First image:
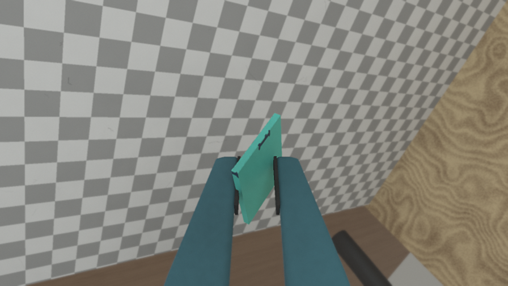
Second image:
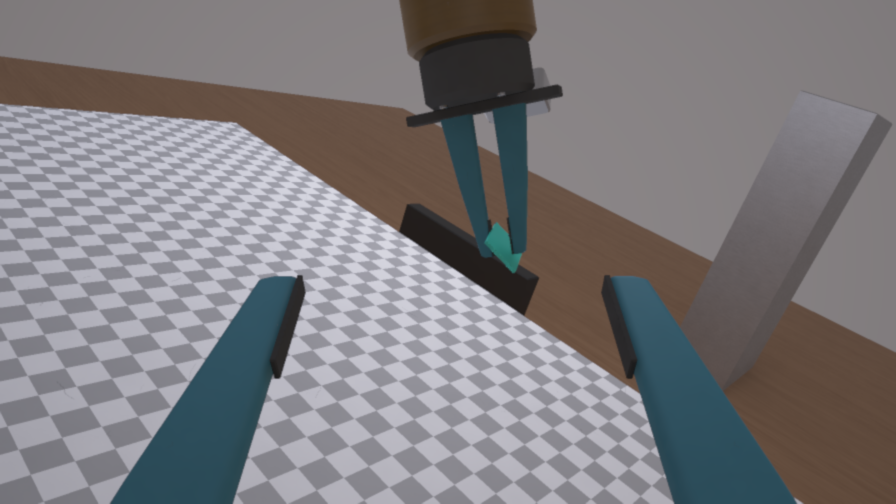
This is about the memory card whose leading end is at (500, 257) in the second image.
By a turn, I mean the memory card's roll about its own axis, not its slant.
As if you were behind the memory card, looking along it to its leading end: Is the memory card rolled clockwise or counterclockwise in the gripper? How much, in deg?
31.1 degrees clockwise
